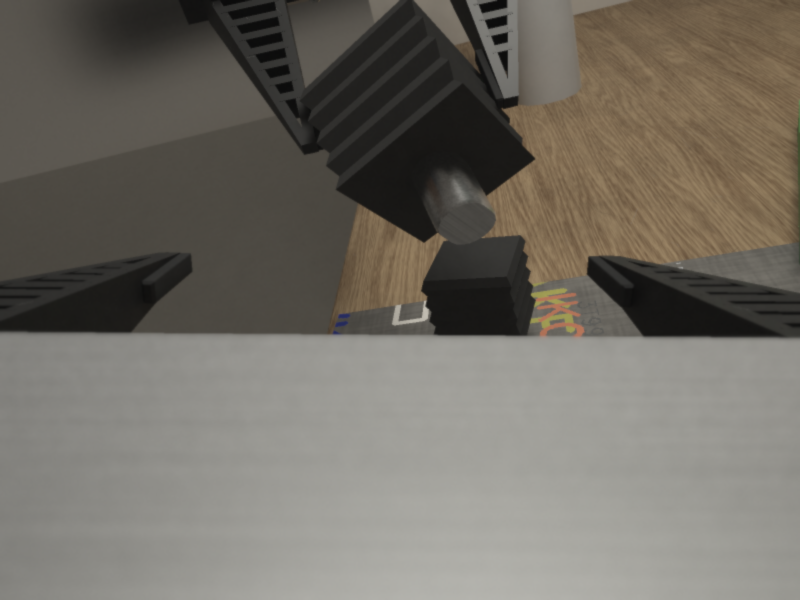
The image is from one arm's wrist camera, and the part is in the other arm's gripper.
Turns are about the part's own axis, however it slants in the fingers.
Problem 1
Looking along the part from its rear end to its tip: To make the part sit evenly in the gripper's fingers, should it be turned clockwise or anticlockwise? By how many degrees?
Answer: 31° anticlockwise
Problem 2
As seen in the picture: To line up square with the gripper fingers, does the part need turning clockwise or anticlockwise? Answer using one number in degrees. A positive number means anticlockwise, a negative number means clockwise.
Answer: -31
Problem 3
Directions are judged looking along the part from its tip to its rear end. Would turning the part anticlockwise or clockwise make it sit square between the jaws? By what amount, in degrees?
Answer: 31° clockwise
